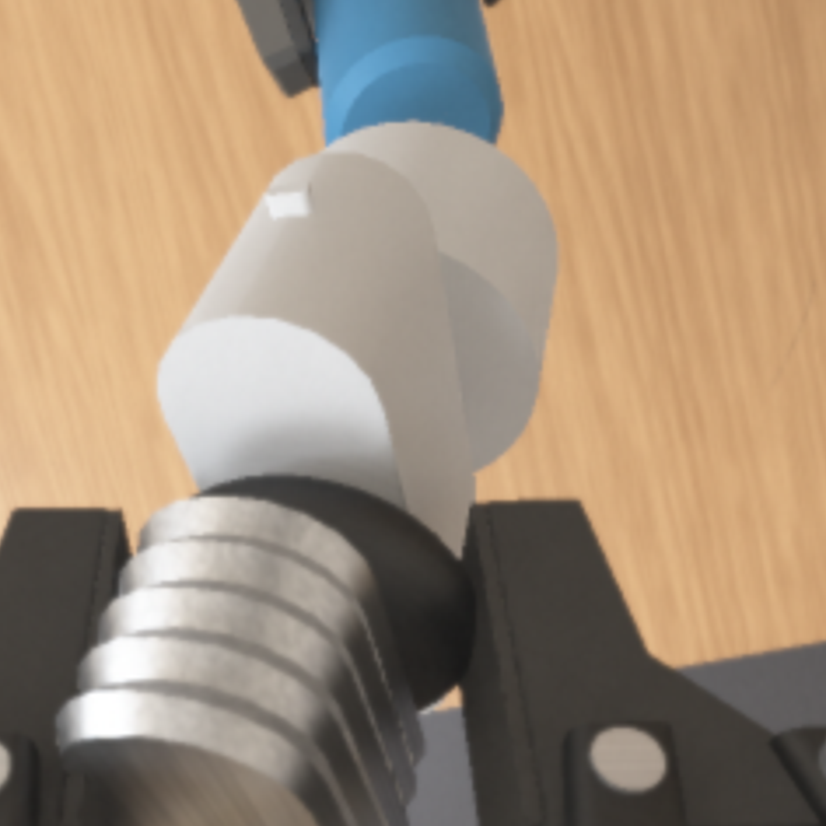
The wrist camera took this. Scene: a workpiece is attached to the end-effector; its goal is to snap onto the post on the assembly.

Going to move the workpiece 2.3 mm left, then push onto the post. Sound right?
Not yet. That move goes the wrong way. Swing the workpiece's back end 15° right and 9° away from the camera, pivoting on its leading end. Move the workpiece 2.3 mm right. Then push it straight on.

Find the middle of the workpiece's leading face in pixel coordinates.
[414, 260]

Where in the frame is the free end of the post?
[414, 136]

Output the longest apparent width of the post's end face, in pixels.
153 px

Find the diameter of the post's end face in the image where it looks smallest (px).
131 px

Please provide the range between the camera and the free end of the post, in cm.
13.9 cm

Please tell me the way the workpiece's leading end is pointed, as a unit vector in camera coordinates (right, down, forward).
[0.24, -0.80, 0.55]

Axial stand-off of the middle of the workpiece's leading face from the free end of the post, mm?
22.2 mm

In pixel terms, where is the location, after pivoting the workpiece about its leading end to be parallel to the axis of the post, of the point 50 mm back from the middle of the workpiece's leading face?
[469, 639]

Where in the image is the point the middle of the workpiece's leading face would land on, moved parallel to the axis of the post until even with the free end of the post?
[396, 140]

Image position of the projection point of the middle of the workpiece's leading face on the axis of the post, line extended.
[434, 257]
